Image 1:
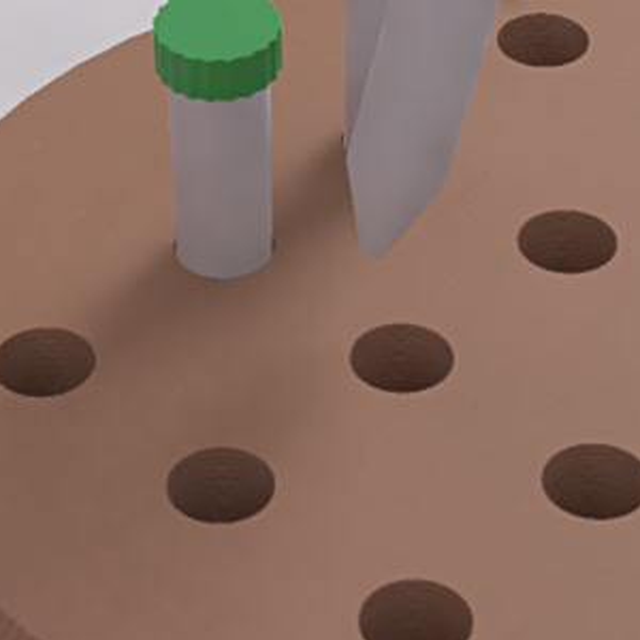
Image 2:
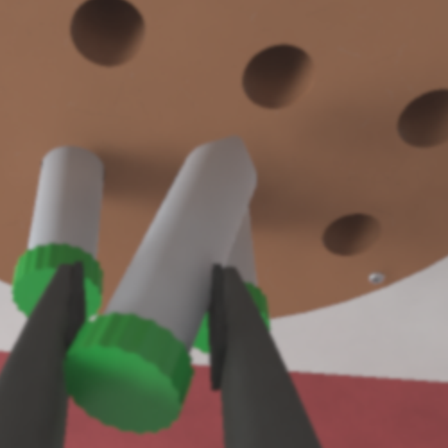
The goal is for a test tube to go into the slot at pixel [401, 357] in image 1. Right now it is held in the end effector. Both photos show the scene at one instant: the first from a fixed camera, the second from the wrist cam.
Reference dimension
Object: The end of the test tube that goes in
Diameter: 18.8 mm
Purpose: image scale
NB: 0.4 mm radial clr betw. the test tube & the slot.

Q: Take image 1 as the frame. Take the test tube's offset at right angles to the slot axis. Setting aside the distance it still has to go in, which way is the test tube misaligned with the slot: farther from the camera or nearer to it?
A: Farther
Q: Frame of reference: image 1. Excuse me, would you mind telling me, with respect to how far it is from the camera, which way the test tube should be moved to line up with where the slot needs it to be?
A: Nearer the camera
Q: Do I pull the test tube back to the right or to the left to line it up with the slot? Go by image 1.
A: right
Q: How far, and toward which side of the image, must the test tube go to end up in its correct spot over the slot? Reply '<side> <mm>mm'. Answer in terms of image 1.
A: right 6mm
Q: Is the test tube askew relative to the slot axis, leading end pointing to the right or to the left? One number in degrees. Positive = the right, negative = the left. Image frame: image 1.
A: -13
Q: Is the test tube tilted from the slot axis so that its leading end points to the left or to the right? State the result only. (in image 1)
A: Left
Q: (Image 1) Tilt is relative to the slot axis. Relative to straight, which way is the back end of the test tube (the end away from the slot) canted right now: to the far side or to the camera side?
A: Far side
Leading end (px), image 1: (373, 251)
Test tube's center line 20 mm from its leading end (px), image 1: (400, 155)
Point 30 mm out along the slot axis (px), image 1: (405, 230)
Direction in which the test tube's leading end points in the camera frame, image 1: [-0.23, 0.80, 0.56]
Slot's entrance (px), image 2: (278, 78)
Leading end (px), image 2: (235, 143)
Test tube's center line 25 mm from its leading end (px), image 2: (211, 193)
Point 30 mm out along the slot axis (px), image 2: (291, 147)
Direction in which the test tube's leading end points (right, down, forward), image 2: [0.31, -0.66, 0.68]
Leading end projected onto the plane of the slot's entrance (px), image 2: (232, 116)
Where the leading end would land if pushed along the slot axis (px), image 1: (372, 302)
